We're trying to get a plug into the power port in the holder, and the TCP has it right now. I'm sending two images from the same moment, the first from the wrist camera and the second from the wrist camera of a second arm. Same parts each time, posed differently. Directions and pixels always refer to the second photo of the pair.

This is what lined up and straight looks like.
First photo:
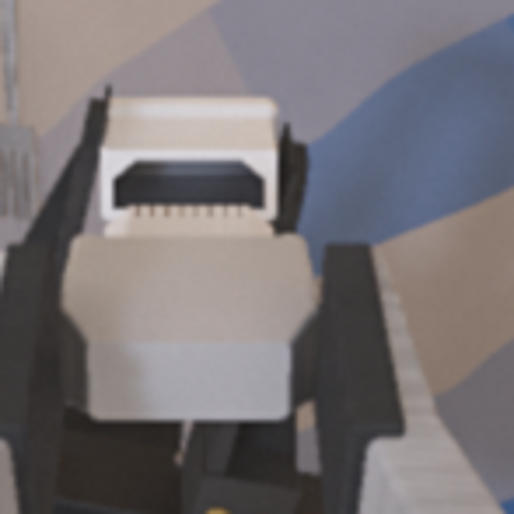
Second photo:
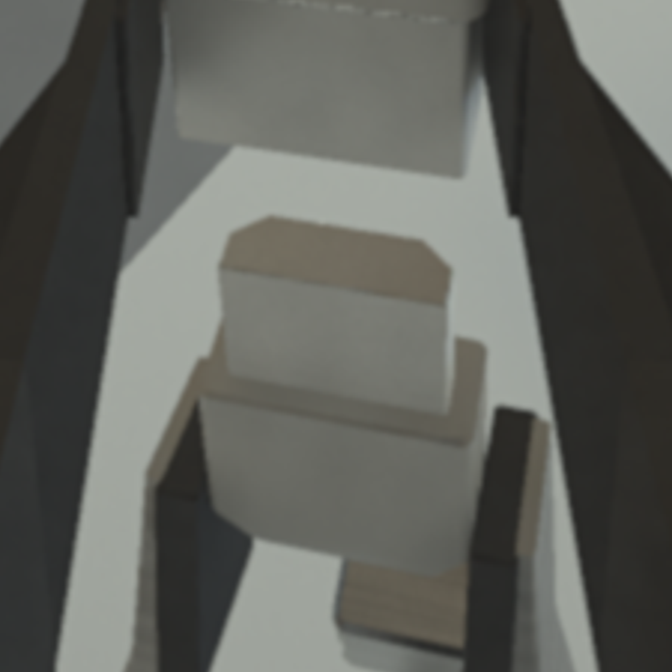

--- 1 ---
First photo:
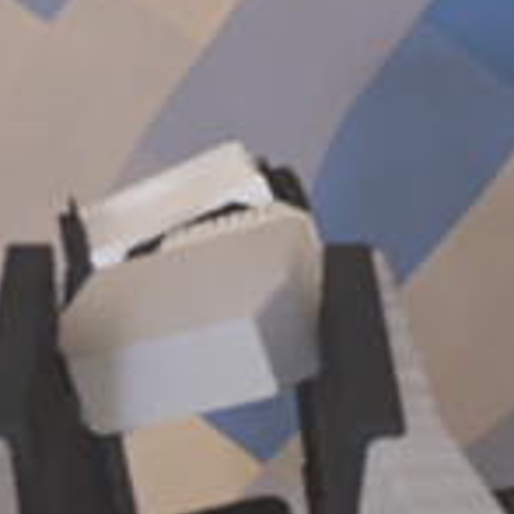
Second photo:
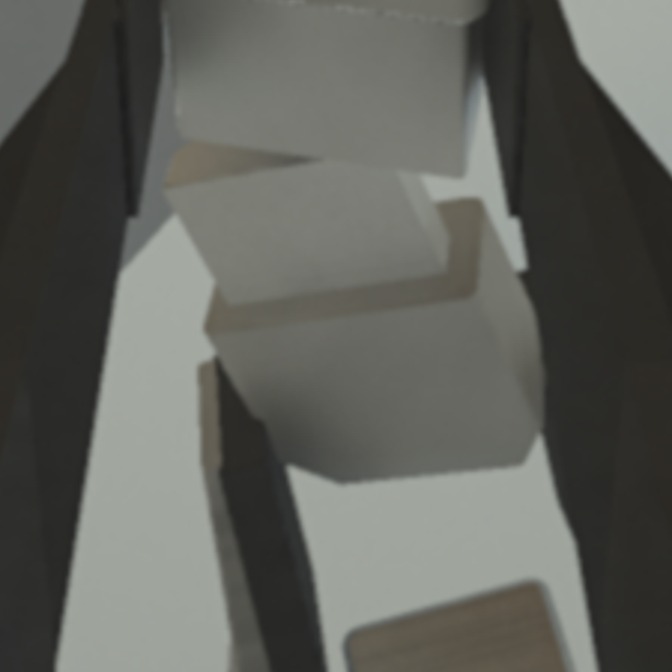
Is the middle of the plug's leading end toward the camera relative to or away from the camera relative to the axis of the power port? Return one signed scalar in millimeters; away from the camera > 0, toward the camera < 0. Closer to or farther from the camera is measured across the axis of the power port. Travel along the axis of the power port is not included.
1.3

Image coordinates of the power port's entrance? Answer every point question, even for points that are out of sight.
(331, 113)

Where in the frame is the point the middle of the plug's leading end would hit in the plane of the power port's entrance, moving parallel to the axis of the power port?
(274, 107)

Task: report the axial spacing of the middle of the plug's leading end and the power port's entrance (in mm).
3.9
